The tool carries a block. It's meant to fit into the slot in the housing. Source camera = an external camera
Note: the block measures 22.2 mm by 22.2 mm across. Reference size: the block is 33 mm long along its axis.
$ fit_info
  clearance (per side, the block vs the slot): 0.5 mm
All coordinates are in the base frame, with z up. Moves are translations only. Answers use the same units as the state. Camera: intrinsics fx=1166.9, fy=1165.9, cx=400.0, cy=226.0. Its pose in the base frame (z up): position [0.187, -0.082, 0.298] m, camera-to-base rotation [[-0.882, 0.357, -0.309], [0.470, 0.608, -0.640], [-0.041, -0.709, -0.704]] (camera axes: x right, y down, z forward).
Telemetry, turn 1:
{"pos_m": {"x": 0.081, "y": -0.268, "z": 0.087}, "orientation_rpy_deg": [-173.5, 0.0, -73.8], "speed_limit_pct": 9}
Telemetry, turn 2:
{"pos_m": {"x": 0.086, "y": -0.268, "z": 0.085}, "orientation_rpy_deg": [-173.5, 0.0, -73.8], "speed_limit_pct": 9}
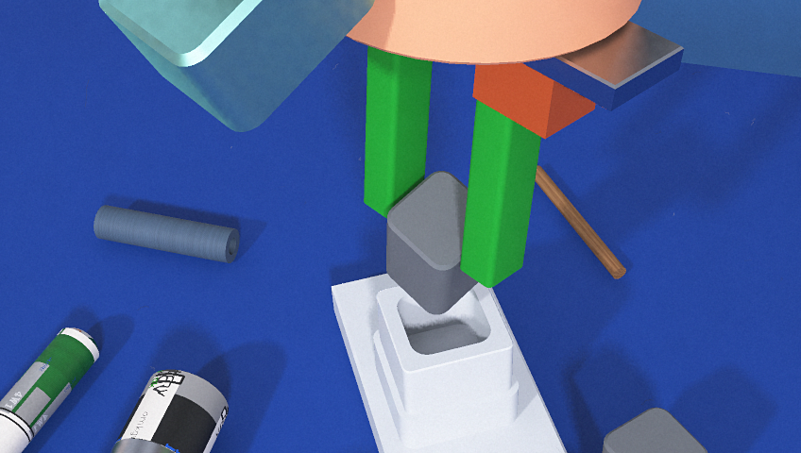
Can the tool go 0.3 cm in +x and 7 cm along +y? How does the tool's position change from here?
{"x": 0.003, "y": 0.070, "z": 0.000}
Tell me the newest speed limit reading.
9%
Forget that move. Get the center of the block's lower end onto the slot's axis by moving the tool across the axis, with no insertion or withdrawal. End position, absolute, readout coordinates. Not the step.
{"x": 0.087, "y": -0.263, "z": 0.085}
